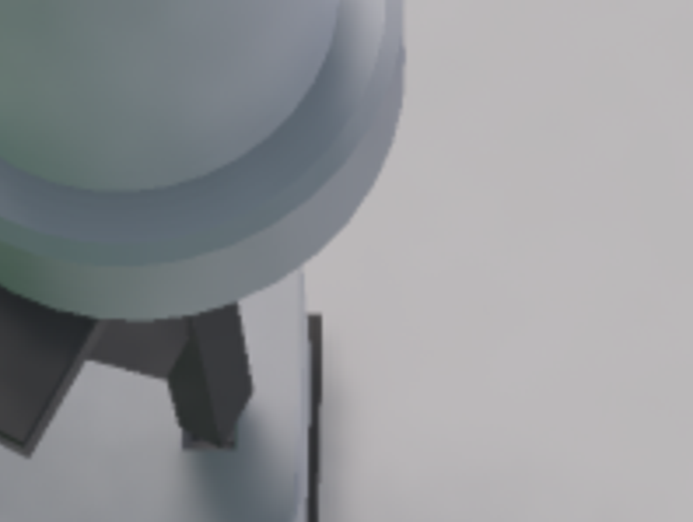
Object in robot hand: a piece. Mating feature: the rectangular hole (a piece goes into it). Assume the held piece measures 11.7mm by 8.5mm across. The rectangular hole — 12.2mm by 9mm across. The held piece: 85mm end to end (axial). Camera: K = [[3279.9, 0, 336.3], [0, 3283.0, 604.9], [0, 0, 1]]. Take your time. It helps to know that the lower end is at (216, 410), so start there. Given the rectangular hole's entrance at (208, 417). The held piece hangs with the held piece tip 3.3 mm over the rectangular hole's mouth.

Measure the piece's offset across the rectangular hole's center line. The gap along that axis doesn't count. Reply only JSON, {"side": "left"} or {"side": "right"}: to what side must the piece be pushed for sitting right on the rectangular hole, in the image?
{"side": "left"}
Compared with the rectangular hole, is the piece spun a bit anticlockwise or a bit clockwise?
clockwise
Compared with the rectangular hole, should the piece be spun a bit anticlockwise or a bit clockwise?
anticlockwise
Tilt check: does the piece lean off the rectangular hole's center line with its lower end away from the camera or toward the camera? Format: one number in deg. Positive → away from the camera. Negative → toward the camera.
12
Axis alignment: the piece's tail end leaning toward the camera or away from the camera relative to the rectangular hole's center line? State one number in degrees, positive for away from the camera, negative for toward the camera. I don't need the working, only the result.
-12
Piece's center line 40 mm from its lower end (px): (200, 337)
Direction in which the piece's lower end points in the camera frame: [0.03, 0.24, 0.97]
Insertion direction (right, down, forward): [0.03, 0.43, 0.90]
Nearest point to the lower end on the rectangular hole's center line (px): (207, 408)
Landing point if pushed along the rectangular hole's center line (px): (217, 419)
